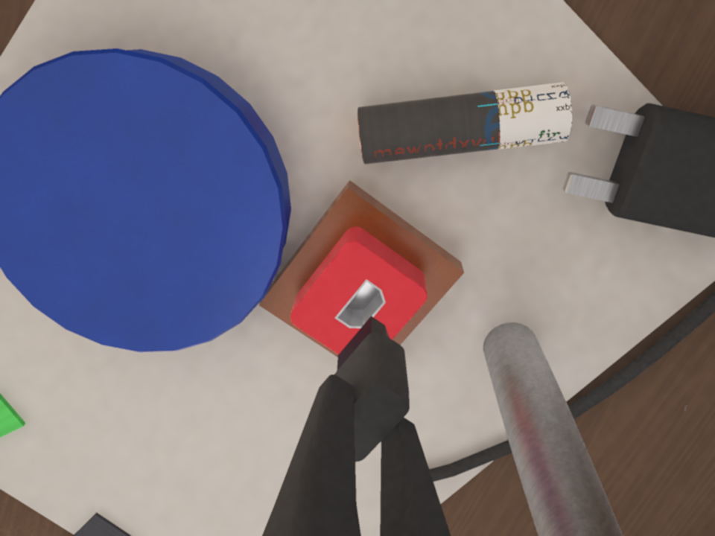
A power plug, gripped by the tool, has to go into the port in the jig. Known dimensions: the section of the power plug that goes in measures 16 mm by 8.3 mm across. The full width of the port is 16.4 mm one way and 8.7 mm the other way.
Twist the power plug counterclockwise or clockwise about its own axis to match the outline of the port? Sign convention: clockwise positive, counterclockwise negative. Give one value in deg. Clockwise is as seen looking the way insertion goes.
0.0
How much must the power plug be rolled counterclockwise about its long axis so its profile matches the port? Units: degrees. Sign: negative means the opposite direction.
0.0
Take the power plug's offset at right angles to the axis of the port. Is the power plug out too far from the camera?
No
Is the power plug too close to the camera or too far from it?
Too close
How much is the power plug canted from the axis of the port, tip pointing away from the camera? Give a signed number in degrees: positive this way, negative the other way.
-1.7
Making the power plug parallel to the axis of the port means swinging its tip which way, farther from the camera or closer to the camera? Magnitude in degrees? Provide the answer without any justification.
1.7° farther
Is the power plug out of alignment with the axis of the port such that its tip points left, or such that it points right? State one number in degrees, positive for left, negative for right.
2.0
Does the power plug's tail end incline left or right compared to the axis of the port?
right
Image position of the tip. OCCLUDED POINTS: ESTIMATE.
[365, 342]
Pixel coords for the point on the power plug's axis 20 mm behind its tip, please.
[366, 382]
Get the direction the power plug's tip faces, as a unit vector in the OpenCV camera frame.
[0.01, -0.41, 0.91]
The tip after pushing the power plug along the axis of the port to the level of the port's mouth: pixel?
[368, 298]
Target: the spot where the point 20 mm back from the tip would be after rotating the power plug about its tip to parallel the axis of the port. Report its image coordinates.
[363, 380]
